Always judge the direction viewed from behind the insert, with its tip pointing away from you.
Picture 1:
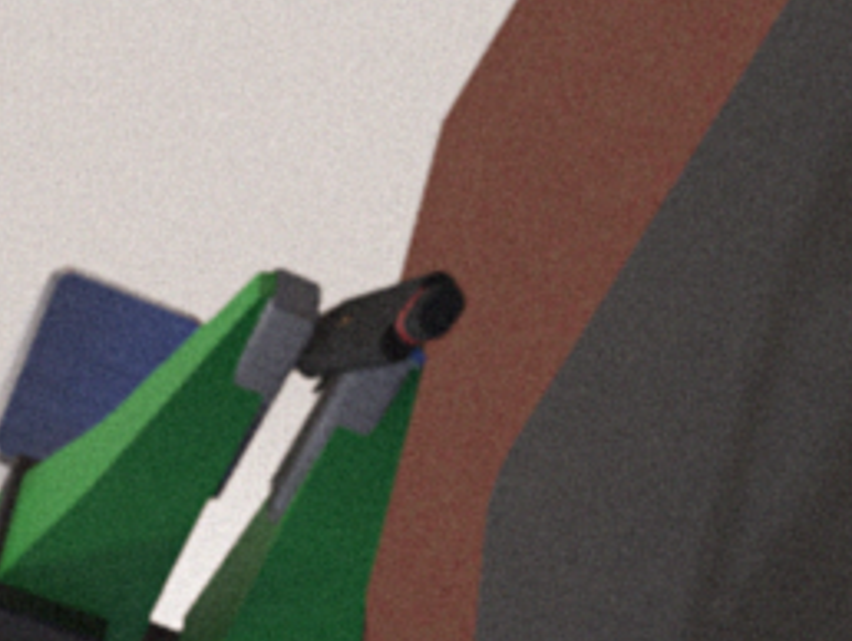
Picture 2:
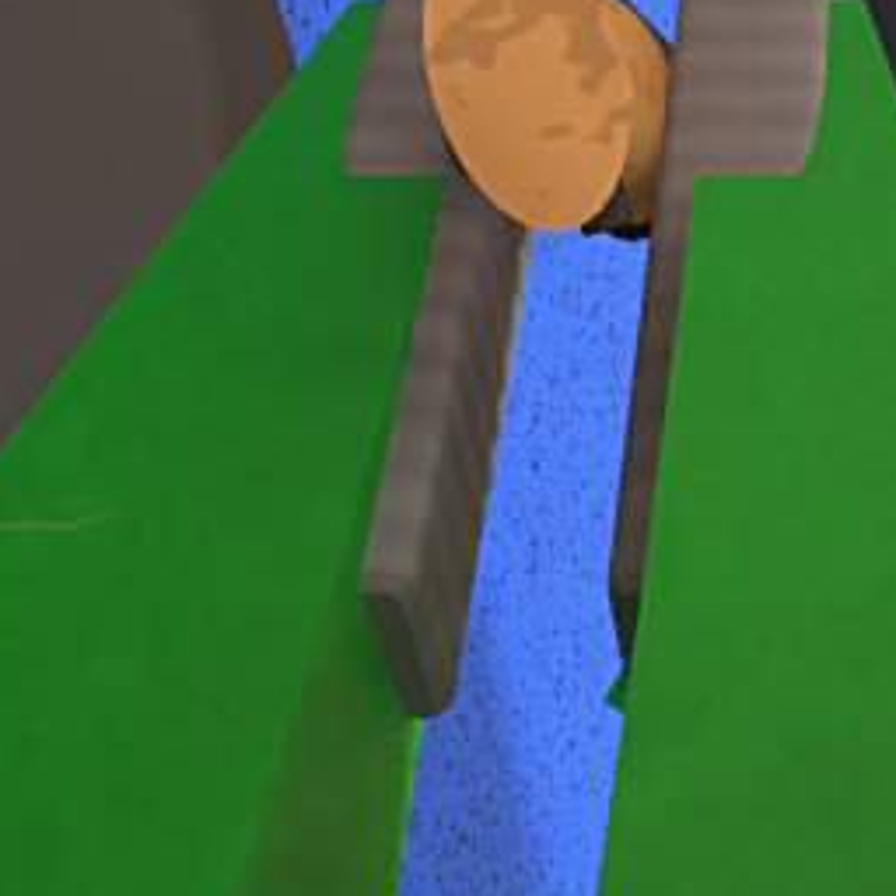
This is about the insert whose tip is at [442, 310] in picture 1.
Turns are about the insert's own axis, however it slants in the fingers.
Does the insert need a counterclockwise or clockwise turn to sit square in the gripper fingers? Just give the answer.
clockwise
